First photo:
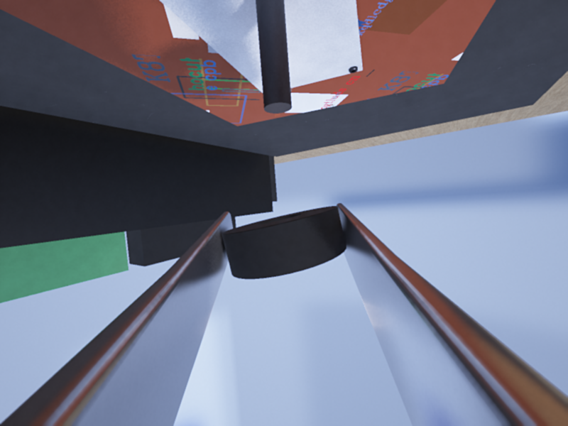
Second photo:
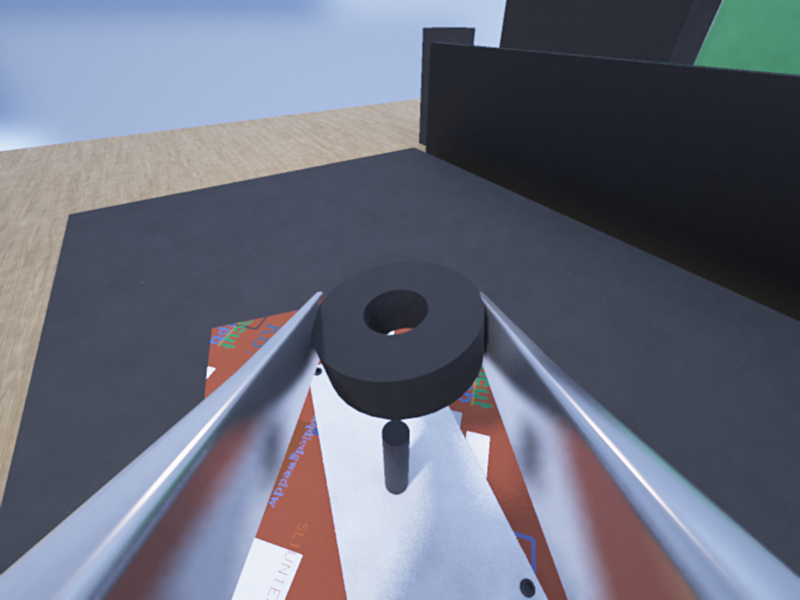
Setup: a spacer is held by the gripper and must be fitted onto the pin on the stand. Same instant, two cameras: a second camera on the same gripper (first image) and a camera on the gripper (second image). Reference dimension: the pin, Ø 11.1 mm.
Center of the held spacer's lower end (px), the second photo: (404, 349)
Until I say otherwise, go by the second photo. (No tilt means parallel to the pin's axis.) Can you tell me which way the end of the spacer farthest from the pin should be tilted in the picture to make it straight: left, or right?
Right
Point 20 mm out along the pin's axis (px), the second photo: (395, 402)
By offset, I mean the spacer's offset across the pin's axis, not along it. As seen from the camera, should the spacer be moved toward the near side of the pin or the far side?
near
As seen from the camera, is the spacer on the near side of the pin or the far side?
far
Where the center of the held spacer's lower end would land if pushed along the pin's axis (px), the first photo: (271, 111)
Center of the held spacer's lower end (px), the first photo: (279, 218)
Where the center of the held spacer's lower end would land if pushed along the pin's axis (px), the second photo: (403, 425)
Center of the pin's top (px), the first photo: (278, 108)
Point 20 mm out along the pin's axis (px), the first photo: (281, 159)
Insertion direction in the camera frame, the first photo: [-0.08, -1.00, -0.05]
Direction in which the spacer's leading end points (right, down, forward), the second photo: [0.15, 0.76, 0.64]
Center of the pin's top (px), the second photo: (395, 432)
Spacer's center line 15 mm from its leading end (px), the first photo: (287, 253)
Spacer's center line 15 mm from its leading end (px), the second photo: (396, 314)
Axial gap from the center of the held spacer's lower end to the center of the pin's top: 43.8 mm
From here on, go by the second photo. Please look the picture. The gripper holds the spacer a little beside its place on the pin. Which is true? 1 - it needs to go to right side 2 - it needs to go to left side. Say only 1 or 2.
2
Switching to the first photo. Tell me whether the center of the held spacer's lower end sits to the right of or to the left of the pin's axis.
Left
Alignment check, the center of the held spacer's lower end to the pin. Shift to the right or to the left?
Right
